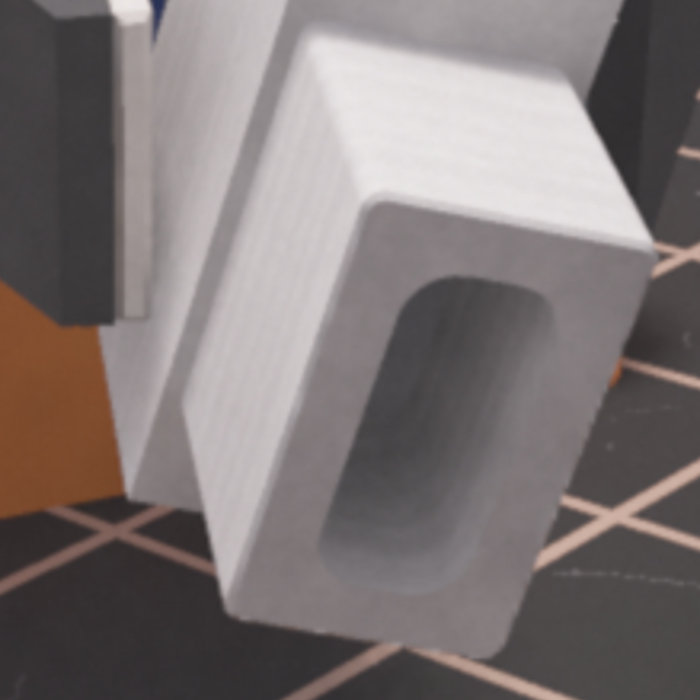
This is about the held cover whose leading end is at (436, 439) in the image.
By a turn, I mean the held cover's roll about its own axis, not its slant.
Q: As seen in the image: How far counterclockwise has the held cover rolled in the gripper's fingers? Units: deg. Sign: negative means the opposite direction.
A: -15
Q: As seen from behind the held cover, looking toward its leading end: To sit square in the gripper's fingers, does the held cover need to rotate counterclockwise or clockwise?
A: Clockwise
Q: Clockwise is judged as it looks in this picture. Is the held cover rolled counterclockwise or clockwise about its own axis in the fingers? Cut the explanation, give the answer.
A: Clockwise
